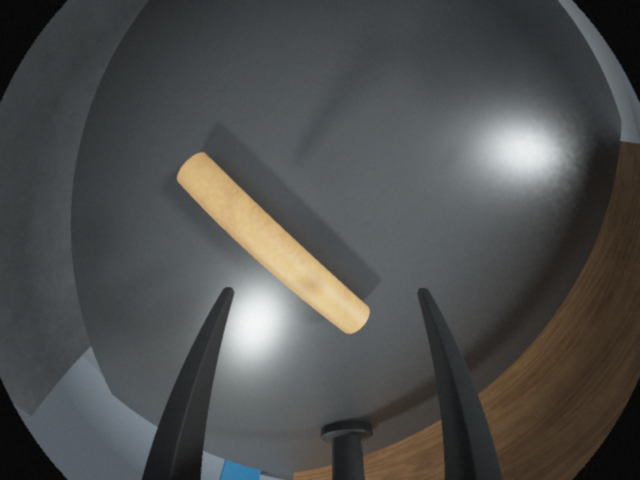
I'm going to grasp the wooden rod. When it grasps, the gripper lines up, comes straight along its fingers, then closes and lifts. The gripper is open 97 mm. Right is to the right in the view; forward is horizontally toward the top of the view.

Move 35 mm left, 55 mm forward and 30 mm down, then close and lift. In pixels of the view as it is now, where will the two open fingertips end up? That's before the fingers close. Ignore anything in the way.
(192, 183) and (350, 175)

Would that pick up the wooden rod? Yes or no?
No

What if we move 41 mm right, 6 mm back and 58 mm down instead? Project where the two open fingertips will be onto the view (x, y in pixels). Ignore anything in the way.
(315, 258) and (434, 257)

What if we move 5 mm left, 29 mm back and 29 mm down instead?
(249, 302) and (387, 303)
